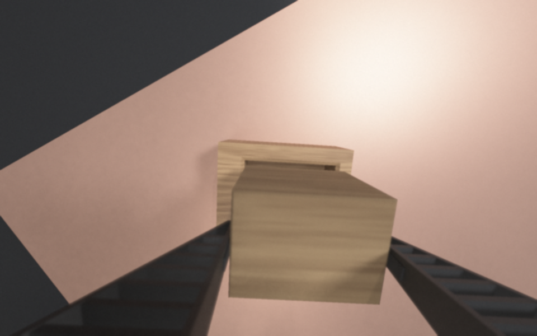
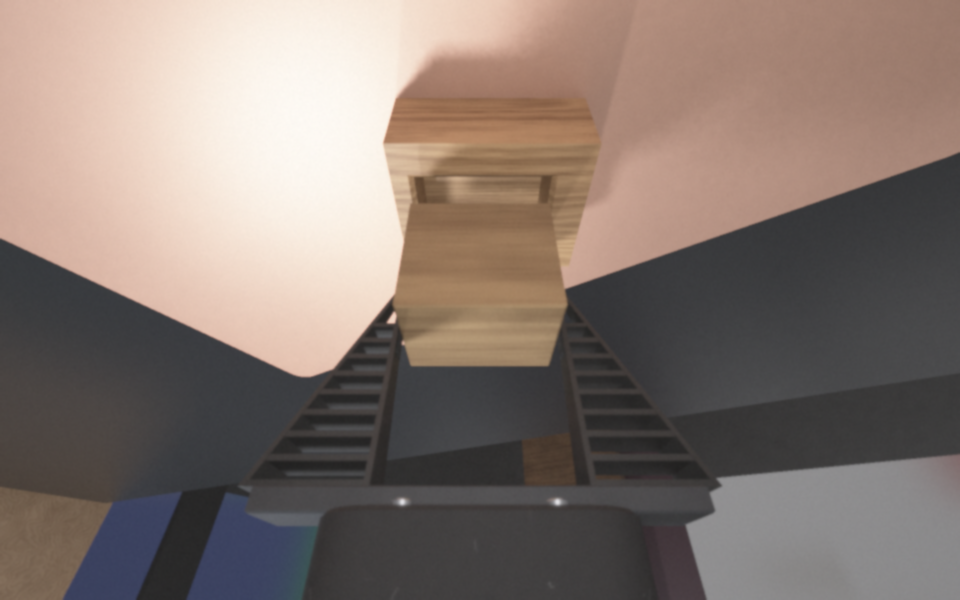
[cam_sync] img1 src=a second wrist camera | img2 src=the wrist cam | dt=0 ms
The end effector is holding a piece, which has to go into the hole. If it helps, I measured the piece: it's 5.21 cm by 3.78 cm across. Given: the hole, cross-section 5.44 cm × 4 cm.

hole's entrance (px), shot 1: (288, 196)
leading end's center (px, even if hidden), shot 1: (292, 202)
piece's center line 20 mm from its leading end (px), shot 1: (297, 216)
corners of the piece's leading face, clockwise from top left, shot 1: (247, 166), (342, 172), (334, 235), (244, 231)
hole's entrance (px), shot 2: (482, 219)
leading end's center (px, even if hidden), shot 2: (480, 239)
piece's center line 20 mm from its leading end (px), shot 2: (480, 276)
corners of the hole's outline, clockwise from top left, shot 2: (413, 179), (552, 179), (539, 252), (424, 252)
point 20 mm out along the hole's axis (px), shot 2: (482, 252)
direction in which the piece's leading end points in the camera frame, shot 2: [0.00, -0.79, 0.61]
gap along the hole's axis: 12 mm
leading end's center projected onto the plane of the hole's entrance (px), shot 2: (480, 220)
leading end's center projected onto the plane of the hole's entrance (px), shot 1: (290, 195)

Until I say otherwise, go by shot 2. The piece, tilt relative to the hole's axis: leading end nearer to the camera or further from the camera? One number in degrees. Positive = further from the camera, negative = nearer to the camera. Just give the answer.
0

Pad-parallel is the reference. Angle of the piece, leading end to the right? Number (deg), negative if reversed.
0

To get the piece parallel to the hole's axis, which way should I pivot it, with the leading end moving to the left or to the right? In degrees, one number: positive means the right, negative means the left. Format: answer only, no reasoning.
0

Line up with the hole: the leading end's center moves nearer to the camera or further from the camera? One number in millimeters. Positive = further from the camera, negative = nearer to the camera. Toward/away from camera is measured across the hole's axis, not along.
0
